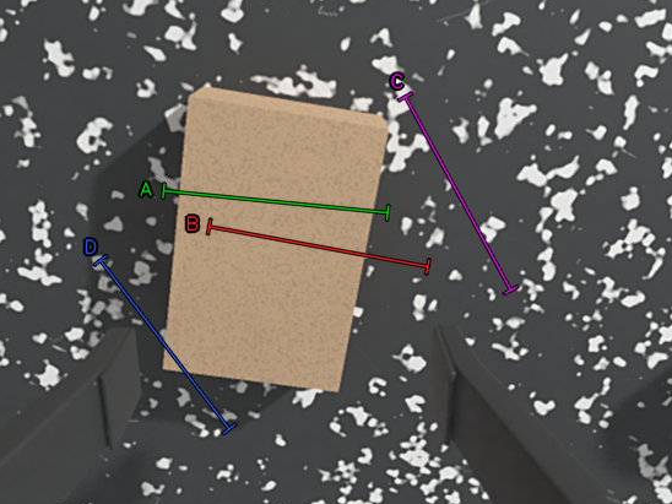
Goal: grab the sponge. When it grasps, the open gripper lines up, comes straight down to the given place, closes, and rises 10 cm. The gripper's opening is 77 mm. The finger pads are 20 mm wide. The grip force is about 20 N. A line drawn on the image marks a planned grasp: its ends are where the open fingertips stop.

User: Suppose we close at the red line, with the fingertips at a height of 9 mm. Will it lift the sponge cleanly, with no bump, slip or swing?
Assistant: No
